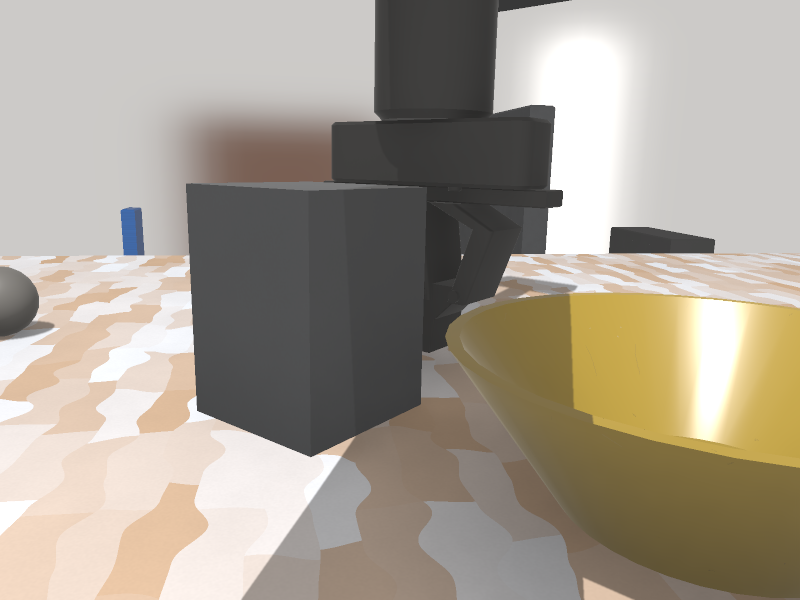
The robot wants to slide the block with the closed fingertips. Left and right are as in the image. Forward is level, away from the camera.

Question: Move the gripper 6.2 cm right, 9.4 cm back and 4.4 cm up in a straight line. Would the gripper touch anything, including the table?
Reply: Yes.
